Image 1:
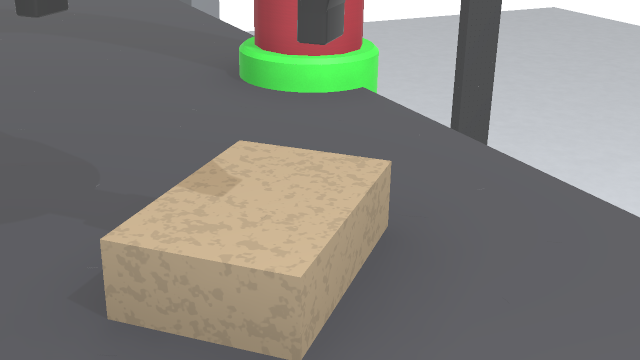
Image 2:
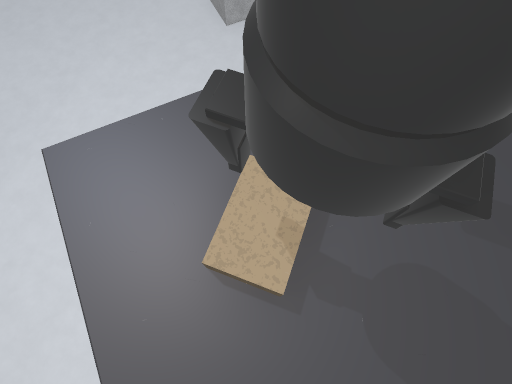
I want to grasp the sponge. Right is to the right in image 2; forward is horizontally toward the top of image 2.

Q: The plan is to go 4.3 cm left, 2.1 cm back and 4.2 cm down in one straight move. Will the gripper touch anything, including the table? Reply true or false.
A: false
